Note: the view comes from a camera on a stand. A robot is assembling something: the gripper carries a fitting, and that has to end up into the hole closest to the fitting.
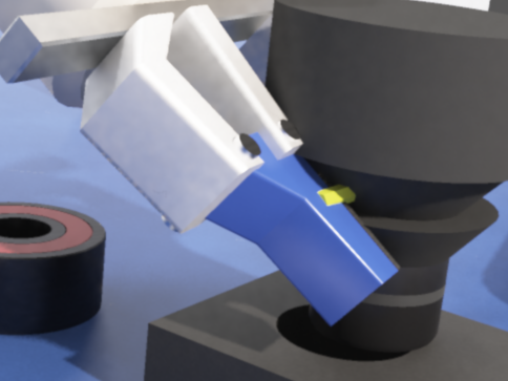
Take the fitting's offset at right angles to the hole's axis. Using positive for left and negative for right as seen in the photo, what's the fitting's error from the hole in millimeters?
-4.9 mm

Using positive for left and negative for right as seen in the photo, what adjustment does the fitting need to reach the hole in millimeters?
+4.9 mm

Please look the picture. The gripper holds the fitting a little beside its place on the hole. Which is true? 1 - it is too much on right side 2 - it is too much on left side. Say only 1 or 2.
1

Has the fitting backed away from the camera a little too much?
Yes

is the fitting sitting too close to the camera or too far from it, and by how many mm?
too far from the camera, 3.1 mm
